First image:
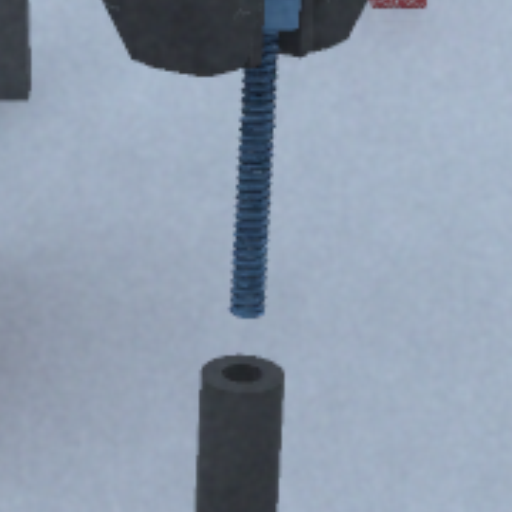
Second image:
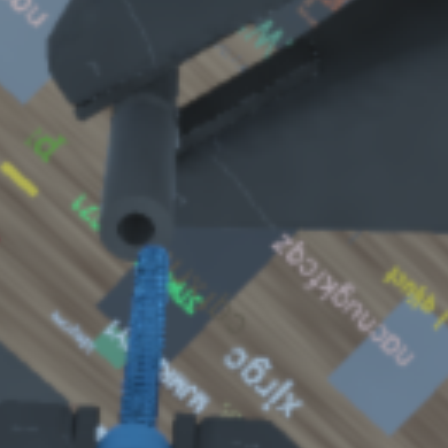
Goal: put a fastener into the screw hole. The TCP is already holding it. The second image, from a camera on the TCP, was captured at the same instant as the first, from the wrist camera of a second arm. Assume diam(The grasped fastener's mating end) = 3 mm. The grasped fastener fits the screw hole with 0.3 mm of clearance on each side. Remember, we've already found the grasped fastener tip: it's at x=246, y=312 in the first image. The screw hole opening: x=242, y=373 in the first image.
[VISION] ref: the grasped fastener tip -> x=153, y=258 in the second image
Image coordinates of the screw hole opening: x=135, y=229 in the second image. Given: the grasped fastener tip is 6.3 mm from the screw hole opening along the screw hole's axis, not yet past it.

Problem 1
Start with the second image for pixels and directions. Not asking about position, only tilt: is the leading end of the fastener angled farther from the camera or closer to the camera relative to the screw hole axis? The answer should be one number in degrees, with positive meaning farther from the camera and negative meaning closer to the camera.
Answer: -1
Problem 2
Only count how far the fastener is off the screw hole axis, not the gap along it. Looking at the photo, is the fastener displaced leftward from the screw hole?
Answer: No
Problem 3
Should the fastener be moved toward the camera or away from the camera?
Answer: away from the camera
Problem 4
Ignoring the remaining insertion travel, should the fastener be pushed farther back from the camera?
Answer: Yes.
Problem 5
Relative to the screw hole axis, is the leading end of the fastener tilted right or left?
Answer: right
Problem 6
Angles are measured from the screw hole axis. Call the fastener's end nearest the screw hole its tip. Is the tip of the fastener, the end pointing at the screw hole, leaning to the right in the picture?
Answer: Yes
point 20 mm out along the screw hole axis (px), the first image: x=253, y=144
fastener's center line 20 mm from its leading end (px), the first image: x=260, y=73
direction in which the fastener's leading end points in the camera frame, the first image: [-0.05, 0.99, 0.12]
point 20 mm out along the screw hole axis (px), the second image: x=124, y=372
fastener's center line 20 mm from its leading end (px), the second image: x=138, y=417
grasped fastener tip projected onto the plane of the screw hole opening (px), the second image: x=155, y=218
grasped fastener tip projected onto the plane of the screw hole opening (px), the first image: x=243, y=385
